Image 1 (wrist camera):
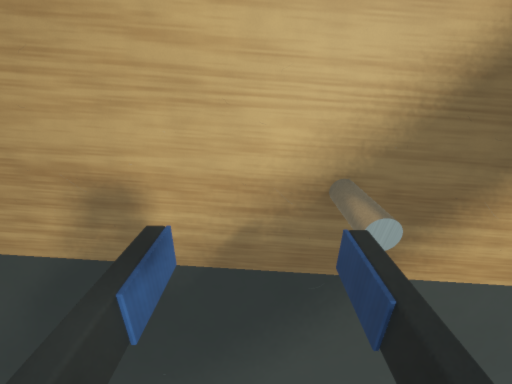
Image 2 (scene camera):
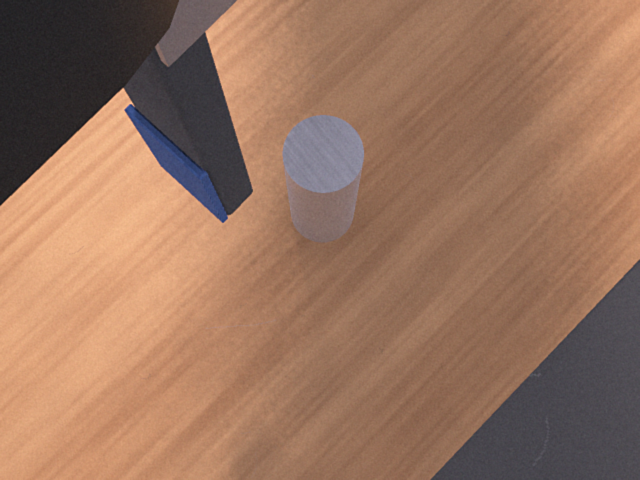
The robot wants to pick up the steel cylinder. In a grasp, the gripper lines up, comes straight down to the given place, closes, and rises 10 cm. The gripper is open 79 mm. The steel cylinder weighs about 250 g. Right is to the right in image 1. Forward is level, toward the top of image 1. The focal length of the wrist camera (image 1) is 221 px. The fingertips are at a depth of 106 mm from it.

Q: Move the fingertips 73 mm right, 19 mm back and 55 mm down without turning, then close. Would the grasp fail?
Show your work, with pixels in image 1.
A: Open fingertips: [302, 222] and [409, 224]
Their height above the table: 45 mm
Way in: clear.
The fingers overlap it by 26 mm from their tips.
Width at the pads: 24 mm
Once gripped, the pads press on it head-on.
Weight: about 250 g
Center of mass: [358, 209], 5 mm horizontally from the middle of where it's gripped
The pads can hold that.
Answer: No
